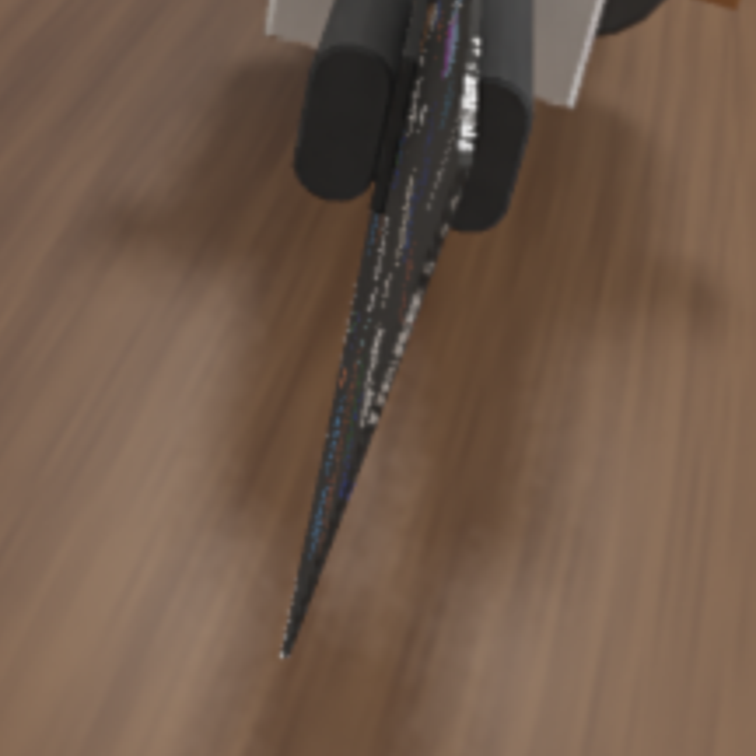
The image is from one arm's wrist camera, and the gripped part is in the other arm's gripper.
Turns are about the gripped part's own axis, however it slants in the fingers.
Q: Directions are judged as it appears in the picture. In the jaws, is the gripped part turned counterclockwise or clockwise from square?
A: clockwise
